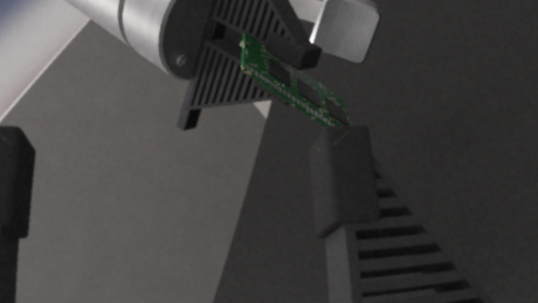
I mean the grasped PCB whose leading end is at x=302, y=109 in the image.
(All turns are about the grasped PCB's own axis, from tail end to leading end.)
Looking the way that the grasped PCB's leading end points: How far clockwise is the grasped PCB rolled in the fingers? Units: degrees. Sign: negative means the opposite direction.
-19
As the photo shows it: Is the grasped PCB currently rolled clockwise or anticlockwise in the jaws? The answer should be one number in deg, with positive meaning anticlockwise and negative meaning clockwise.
-19
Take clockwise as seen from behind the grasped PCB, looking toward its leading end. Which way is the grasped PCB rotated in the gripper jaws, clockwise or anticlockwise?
Anticlockwise
